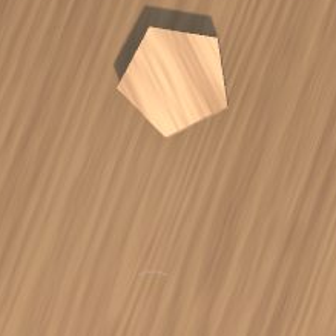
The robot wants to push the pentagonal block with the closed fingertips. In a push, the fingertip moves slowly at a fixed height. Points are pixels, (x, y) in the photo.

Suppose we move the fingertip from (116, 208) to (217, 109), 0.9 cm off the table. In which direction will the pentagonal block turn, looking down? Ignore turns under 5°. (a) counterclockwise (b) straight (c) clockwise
a
